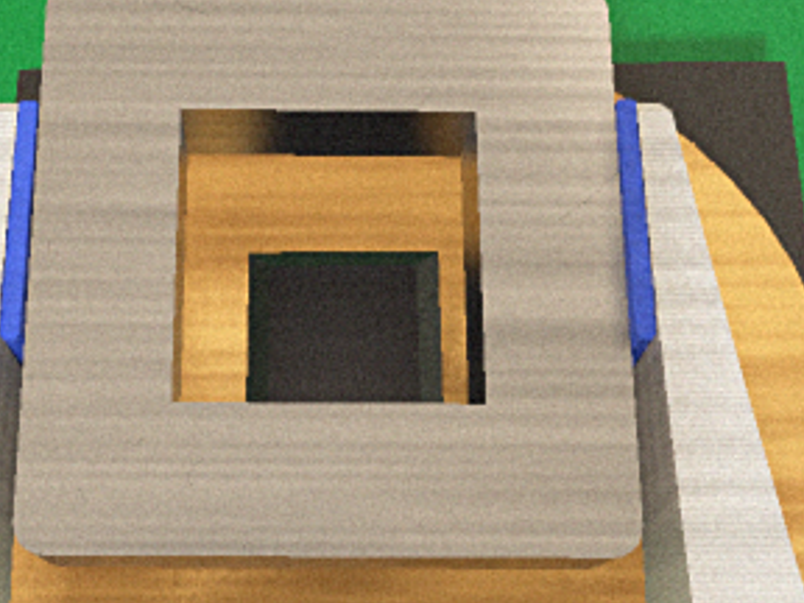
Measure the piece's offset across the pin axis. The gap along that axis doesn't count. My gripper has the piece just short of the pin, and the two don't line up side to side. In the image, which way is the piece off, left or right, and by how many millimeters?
Left, 1 mm
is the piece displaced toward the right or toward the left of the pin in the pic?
toward the left
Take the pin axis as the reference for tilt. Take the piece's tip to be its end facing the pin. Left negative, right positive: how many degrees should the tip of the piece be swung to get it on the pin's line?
2.7°
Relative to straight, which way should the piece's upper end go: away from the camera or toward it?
Its upper end should go away from the camera.
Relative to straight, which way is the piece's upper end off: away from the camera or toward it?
Its upper end is off toward the camera.
